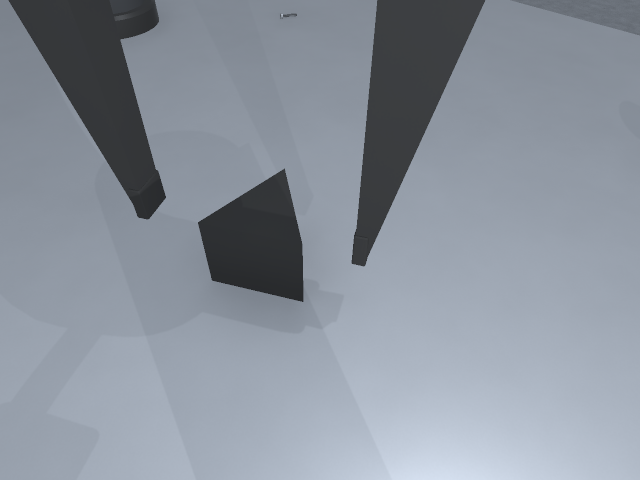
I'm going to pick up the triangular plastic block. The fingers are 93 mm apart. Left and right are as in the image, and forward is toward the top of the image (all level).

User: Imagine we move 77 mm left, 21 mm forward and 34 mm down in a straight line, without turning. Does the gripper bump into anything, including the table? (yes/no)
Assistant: yes
